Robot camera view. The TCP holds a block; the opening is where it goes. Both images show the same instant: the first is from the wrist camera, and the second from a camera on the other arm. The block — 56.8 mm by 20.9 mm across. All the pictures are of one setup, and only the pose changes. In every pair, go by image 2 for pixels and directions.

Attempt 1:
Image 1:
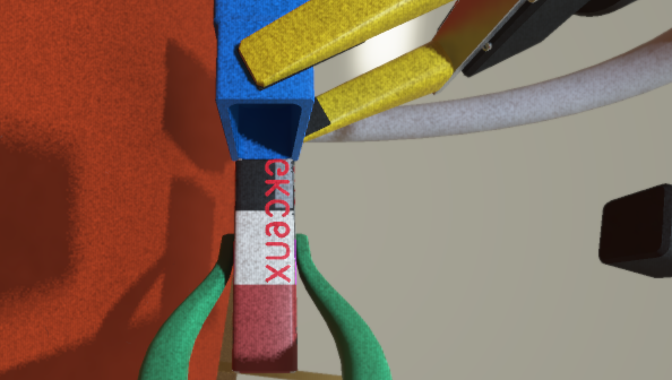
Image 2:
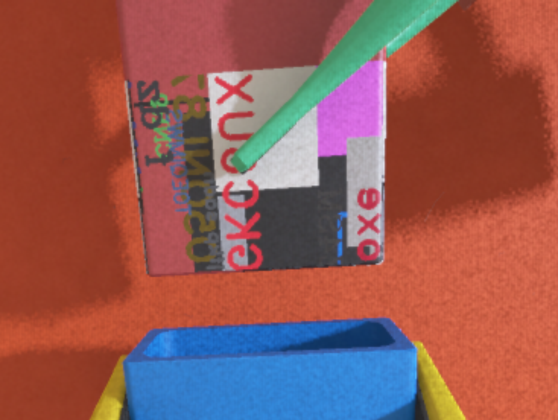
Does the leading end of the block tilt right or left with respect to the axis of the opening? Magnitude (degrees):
0°
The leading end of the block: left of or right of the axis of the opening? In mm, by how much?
0.0 mm
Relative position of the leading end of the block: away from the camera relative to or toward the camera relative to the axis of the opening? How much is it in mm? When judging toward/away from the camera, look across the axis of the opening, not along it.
0.0 mm
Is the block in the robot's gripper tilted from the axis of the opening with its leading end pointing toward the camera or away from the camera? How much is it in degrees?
0°
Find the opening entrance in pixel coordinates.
(268, 337)
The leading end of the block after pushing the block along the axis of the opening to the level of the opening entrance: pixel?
(268, 337)

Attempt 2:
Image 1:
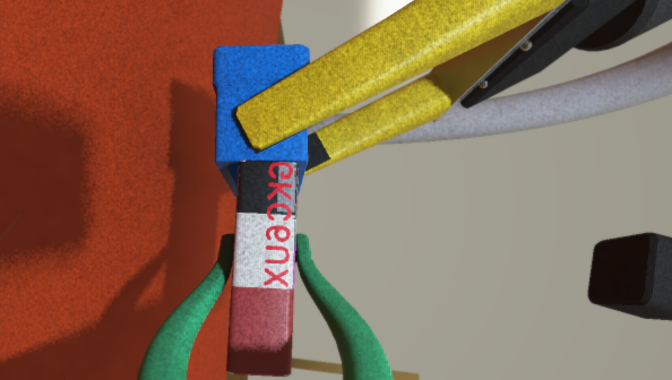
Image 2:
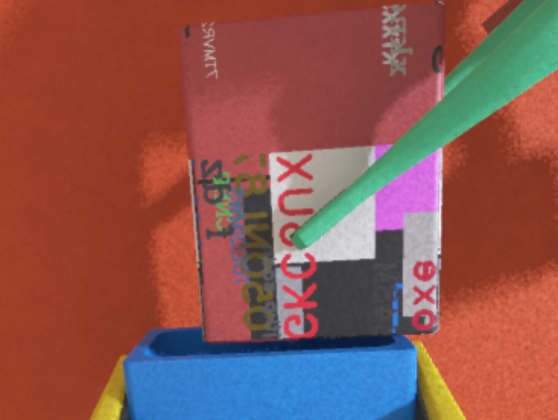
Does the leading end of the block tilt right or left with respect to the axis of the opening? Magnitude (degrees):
0°
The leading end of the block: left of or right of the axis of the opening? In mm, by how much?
right, 12.8 mm
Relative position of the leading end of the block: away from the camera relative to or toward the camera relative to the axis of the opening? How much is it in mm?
toward, 1.7 mm
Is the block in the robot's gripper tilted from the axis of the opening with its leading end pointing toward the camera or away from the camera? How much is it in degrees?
toward, 3°
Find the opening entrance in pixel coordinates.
(268, 337)
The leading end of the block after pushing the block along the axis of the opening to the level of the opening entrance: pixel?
(317, 337)

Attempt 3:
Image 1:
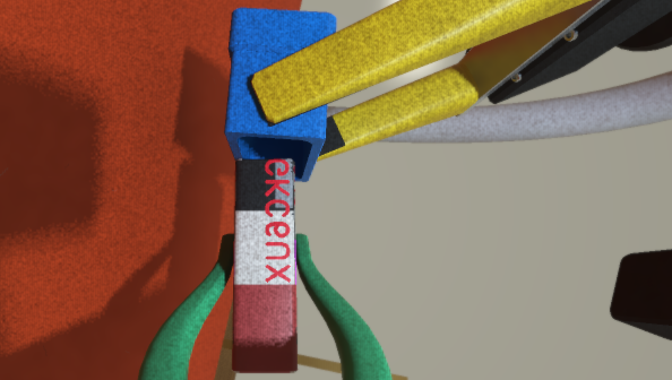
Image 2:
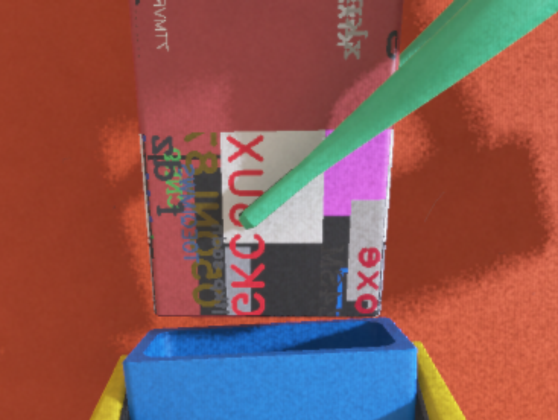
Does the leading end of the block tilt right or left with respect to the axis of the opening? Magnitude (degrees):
left, 3°
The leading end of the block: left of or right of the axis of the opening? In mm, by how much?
right, 0.1 mm
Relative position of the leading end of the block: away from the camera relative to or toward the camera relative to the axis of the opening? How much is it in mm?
away, 3.5 mm
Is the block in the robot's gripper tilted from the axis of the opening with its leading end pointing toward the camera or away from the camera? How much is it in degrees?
away, 5°
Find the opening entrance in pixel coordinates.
(268, 337)
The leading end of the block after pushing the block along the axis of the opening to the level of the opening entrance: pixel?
(268, 334)
